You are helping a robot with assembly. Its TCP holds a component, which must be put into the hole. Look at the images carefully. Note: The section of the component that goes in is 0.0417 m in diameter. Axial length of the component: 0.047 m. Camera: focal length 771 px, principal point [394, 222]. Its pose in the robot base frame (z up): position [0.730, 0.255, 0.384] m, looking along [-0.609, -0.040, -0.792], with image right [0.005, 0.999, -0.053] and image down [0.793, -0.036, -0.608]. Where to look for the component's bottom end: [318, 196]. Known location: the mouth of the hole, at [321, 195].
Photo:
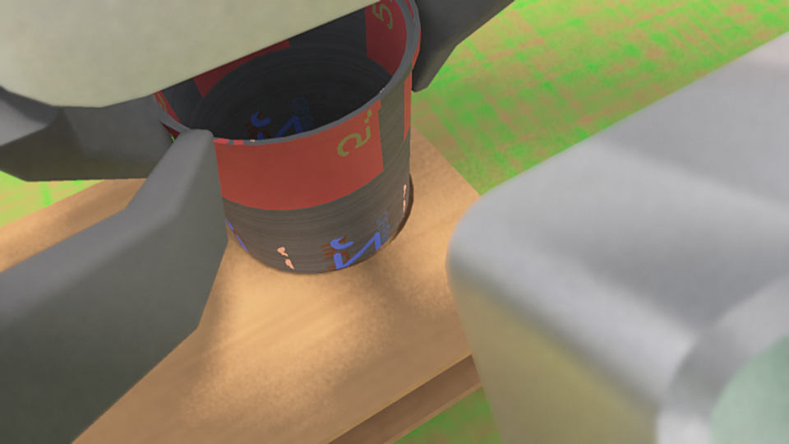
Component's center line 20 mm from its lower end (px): [302, 137]
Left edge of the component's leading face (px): [229, 216]
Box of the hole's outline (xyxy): [228, 128, 413, 272]
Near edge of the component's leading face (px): [333, 270]
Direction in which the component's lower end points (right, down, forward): [0.09, 0.59, 0.81]
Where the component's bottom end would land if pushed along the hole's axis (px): [320, 205]
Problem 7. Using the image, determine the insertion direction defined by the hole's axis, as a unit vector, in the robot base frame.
[0.00, 0.00, -1.00]
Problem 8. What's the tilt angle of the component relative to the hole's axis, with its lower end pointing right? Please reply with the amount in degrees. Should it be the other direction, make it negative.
2.3
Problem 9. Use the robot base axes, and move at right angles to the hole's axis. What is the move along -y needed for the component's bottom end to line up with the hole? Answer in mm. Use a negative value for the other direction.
0.0
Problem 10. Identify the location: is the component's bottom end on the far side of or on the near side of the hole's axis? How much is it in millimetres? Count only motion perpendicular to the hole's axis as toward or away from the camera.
Near side, 2.8 mm
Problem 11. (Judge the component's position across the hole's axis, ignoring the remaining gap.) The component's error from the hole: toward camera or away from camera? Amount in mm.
Toward camera, 2.8 mm.
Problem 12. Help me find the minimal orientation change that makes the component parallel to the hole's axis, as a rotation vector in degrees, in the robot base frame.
[-2, -1, 0]
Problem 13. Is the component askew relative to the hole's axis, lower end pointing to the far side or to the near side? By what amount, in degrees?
Far side, 1.0°
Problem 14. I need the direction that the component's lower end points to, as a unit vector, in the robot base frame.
[-0.03, 0.04, -1.00]
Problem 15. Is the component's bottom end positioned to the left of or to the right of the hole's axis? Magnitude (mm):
Left, 0.6 mm
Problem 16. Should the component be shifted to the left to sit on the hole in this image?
No
